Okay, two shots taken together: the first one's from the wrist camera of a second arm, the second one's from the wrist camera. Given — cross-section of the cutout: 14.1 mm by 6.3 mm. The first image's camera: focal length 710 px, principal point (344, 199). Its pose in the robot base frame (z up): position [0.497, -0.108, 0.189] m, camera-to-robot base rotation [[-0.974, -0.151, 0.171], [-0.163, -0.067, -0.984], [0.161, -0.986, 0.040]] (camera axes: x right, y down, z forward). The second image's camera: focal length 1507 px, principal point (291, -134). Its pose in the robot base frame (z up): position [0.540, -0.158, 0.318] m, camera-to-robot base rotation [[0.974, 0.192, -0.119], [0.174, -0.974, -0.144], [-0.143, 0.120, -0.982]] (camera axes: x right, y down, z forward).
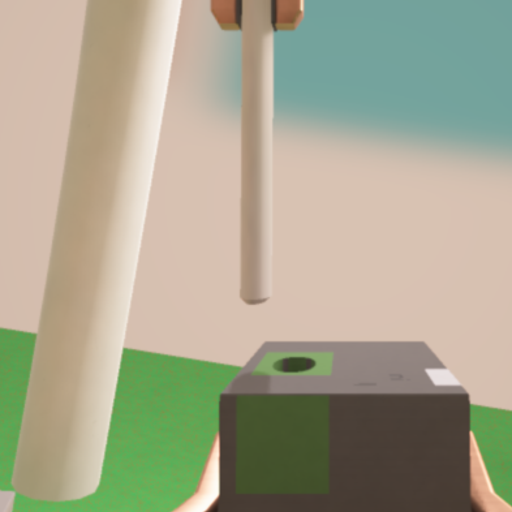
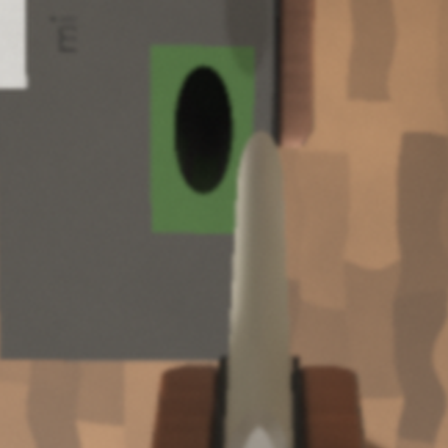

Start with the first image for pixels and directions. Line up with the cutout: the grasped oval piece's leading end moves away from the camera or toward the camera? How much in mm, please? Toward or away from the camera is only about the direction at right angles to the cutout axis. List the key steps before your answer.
The first image: tip at (256, 301), cutout at (294, 364)
The second image: tip at (260, 188), cutout at (203, 130)
Let g be the gap along the axis, d the offset away from the first image's camera, and s the offset to the right in the first image
s ≈ -5.7 mm
In the first image it looks 9.2 mm out along the axis: 0.99 g + 0.16 d = 9.2
In the second image it looks 5.0 mm out along the axis: 0.32 g + 0.93 d + 0.2 s = 5.0
Solving: g = 8.7 mm, d = 3.6 mm
So: toward, 3.6 mm

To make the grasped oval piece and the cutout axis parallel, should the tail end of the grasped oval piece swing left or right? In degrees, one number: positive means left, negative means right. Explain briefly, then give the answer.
Tip at (256, 301)
30 mm back along its center line: (257, 103)
If it were straight, that would be at (257, 104)
The difference has a component of 0.4 px left
At about 6.6 px/mm, that's 0.4 / 6.6 = 0.1 mm
Its tail end leans asin(0.1 / 30) = 0° that way
So: 0

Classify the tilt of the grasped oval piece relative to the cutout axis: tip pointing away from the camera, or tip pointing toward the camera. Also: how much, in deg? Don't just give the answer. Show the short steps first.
Tip at (256, 301)
30 mm back along its center line: (257, 103)
If it were straight, that would be at (257, 104)
The difference has a component of 0.6 px toward the camera
At about 1.33 px/mm, that's 0.6 / 1.33 = 0.5 mm
Its tail end leans asin(0.5 / 30) = 1° that way, so its tip points away from the camera
So: away, 1 deg
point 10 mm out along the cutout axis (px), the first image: (294, 294)
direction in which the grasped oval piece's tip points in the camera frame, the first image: [0.00, 1.00, -0.05]
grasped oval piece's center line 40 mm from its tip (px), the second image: (259, 379)
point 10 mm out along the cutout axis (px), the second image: (199, 163)
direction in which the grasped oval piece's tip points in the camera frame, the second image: [-0.02, -0.14, 0.99]
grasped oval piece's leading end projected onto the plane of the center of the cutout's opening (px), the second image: (261, 158)
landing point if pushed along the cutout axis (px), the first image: (255, 360)

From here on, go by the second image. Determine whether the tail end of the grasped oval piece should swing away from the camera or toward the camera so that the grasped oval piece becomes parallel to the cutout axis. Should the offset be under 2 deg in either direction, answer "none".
none

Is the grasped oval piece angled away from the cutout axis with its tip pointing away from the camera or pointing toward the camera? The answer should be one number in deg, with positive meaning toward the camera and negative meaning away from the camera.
-1
